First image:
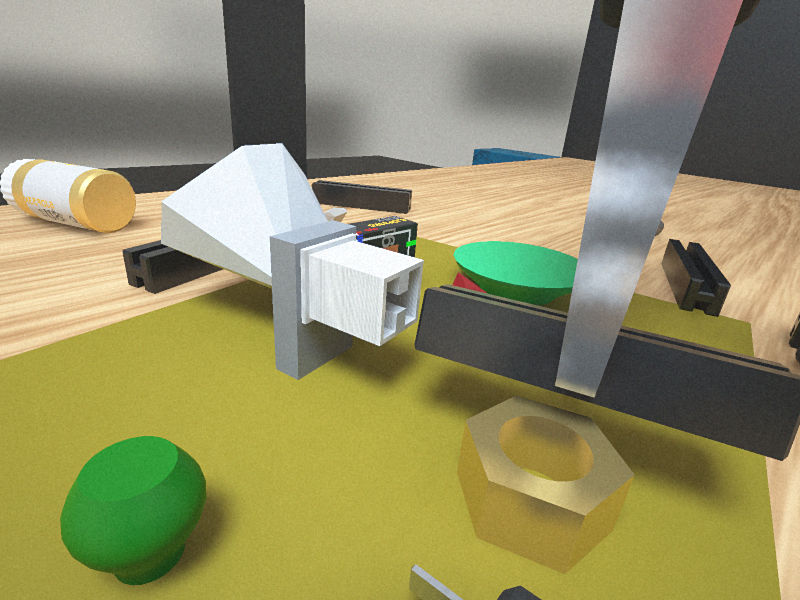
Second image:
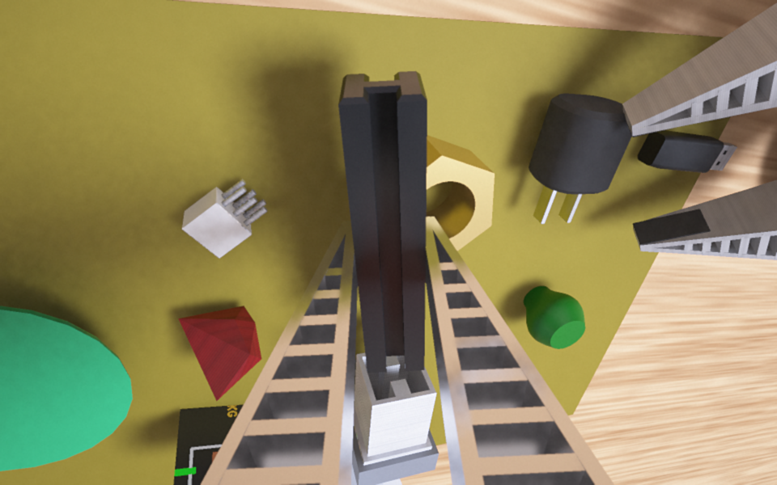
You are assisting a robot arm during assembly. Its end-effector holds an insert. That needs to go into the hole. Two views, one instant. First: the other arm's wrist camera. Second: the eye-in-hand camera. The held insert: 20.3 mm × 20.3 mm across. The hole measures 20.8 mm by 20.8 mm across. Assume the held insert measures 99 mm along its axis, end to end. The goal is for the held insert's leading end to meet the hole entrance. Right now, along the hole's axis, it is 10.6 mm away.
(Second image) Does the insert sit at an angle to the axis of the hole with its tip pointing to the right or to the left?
Right
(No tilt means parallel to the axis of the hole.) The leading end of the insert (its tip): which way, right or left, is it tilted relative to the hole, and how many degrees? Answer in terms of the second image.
Right, 6.4°
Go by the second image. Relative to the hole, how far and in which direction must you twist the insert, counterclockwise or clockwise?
Twist it 14.9° counterclockwise.
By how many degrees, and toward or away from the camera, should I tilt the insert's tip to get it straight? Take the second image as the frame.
3.0 degrees, toward the camera.
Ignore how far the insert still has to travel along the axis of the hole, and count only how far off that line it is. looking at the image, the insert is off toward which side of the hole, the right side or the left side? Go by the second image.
the left side
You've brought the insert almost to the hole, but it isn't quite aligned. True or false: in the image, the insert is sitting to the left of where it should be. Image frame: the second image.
True
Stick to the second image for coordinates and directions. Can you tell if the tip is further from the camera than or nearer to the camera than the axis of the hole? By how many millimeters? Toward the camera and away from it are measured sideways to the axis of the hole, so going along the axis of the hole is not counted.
Further, 1.2 mm
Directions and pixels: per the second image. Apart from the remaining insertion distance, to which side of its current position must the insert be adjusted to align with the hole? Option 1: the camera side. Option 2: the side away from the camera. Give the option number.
1
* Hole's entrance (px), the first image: x=402, y=301
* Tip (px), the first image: x=429, y=314
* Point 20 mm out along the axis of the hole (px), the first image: x=453, y=319
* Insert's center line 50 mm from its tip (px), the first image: x=584, y=356
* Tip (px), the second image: x=394, y=351
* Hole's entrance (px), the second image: x=395, y=372
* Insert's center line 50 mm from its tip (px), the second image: x=389, y=244
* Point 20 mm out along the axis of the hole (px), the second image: x=399, y=336
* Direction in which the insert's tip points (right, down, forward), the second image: [0.04, 0.80, 0.60]
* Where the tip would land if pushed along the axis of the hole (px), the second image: x=392, y=370
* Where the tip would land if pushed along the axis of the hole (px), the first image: x=402, y=305
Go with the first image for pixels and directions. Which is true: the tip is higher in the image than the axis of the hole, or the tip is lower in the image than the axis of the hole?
Lower
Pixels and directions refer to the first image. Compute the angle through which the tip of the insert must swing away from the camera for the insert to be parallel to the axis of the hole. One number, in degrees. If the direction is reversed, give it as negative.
6.1
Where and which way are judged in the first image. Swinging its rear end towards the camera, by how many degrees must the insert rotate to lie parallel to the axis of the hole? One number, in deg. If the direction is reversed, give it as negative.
6.1
